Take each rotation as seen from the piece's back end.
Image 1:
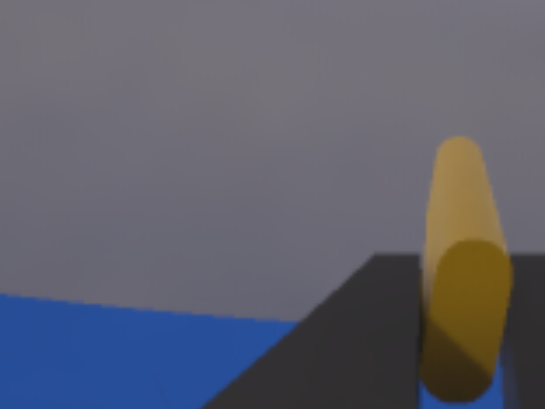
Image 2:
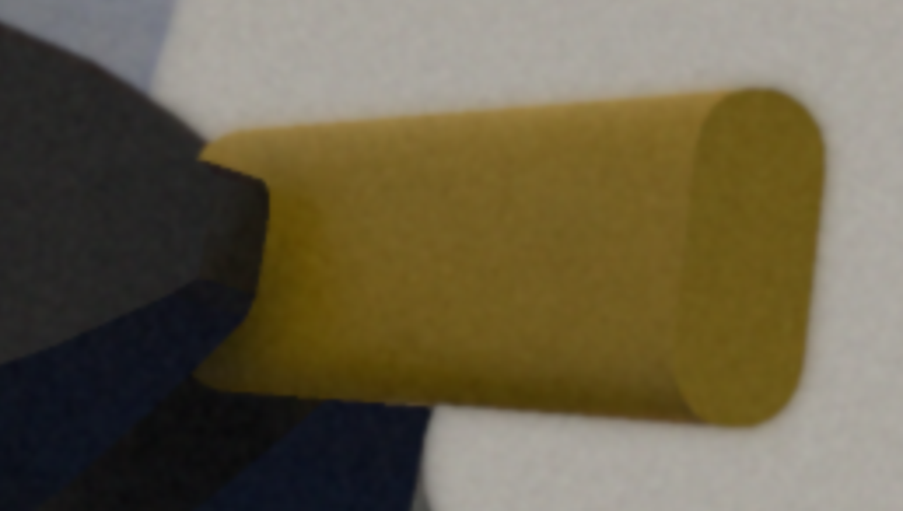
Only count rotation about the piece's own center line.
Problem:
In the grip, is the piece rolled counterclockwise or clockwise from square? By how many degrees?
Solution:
clockwise, 9°
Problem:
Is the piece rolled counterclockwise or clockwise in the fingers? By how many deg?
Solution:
clockwise, 9°
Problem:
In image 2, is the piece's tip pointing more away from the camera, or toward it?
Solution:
toward
